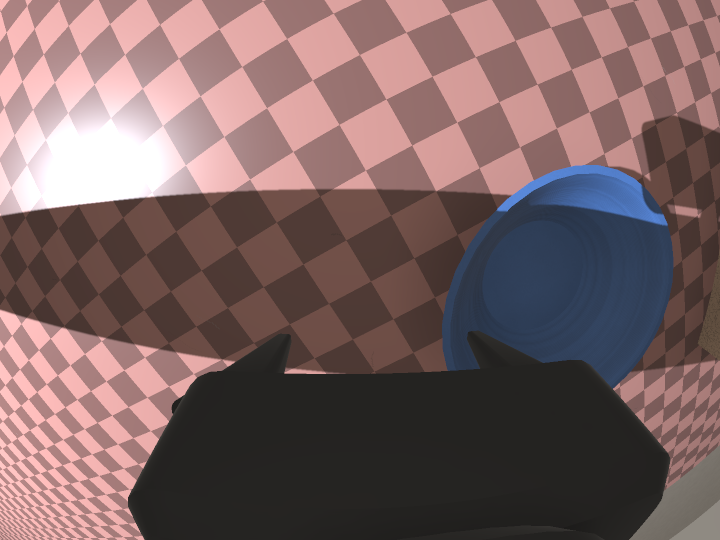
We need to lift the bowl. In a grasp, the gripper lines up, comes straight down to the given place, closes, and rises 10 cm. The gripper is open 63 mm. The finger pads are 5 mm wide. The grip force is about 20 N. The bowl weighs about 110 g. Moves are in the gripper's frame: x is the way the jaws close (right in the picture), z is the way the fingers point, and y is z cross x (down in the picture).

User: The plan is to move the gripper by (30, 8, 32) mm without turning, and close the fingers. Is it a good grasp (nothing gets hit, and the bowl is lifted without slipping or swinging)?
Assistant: No

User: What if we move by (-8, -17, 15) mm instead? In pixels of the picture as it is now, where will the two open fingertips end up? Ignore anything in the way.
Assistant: (273, 279) and (441, 278)

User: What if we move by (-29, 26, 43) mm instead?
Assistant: (251, 339) and (378, 340)

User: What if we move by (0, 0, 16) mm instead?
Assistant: (297, 318) and (456, 316)

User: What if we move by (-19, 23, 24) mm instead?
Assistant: (261, 354) and (403, 355)

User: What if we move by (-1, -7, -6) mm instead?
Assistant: (282, 329) and (470, 326)

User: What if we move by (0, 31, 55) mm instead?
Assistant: (311, 336) and (430, 335)
